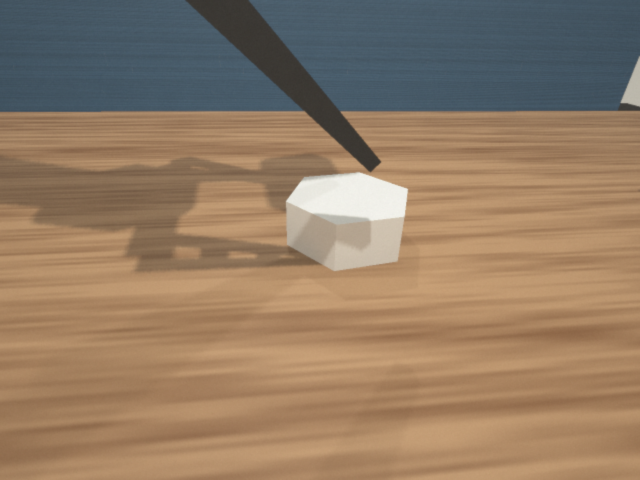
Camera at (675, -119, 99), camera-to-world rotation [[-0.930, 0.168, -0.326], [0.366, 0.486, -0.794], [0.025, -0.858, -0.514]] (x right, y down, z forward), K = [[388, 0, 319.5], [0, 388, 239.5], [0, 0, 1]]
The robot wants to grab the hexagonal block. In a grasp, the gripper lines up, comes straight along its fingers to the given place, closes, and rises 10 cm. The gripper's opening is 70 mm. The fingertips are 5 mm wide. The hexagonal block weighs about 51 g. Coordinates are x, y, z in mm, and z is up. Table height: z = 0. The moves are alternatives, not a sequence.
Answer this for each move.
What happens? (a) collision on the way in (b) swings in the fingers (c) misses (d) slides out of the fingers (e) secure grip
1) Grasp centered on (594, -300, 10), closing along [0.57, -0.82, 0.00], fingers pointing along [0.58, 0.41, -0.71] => a
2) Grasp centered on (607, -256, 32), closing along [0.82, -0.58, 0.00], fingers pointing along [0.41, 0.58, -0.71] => c
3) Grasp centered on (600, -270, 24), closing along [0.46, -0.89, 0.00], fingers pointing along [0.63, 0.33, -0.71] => d
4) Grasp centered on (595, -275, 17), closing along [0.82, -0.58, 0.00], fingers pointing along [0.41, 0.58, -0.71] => e
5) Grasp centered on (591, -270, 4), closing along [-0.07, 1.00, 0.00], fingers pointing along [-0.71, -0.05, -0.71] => e
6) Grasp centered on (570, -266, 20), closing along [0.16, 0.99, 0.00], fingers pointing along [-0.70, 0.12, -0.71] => d
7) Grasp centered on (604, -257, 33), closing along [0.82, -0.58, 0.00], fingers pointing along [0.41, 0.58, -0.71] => c
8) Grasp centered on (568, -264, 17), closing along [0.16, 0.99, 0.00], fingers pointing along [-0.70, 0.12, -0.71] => d
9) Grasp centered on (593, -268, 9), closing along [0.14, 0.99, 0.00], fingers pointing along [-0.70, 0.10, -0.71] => e
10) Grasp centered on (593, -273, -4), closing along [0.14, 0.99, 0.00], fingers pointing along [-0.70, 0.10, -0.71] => a
